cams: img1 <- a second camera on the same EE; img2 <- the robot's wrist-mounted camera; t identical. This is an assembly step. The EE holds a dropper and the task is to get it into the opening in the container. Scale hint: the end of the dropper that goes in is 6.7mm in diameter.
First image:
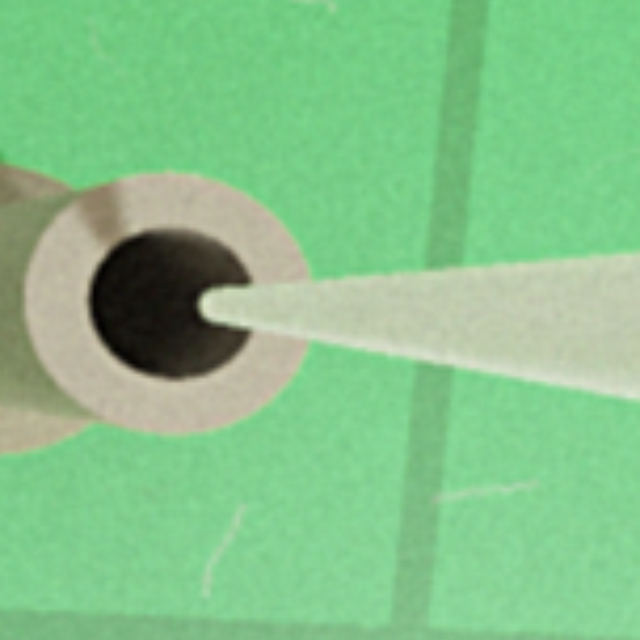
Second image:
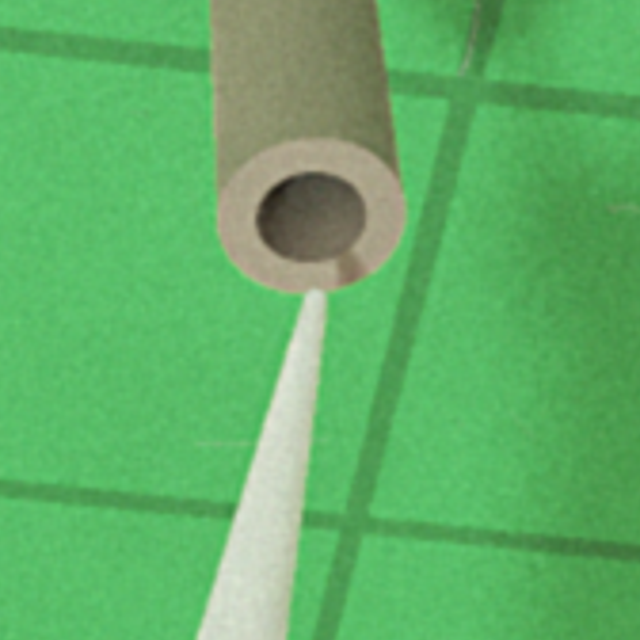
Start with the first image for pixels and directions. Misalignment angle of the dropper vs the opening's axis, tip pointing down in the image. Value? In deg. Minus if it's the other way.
-1.3

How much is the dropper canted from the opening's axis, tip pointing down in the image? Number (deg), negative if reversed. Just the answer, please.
-1.3
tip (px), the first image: (216, 305)
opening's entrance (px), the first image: (174, 303)
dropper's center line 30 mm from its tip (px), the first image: (548, 321)
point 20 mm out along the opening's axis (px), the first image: (271, 301)
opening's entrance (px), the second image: (311, 218)
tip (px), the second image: (316, 299)
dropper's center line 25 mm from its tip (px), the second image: (258, 564)
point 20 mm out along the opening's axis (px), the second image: (328, 416)
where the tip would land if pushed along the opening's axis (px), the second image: (309, 216)
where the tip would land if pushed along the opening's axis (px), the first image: (177, 306)
